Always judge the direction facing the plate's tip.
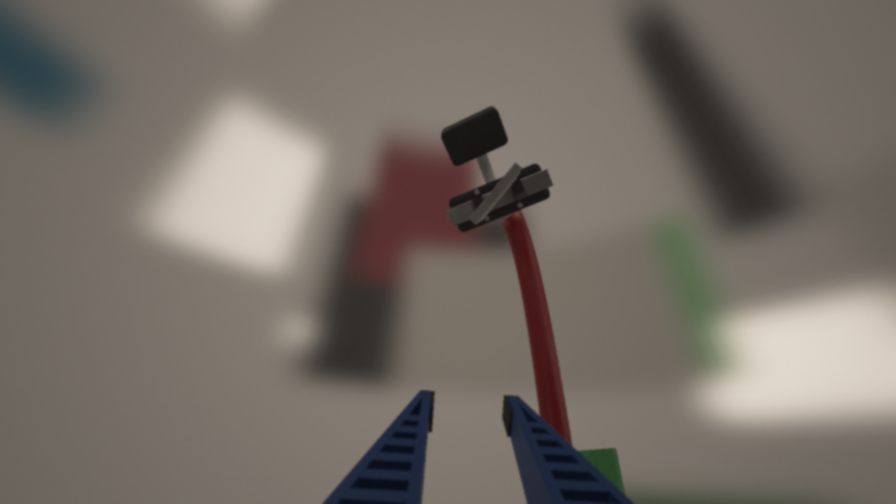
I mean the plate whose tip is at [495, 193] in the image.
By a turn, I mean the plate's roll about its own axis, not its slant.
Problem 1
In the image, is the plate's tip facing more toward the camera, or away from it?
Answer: toward
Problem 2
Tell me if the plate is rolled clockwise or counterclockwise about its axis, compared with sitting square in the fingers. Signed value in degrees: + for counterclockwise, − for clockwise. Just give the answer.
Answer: 29
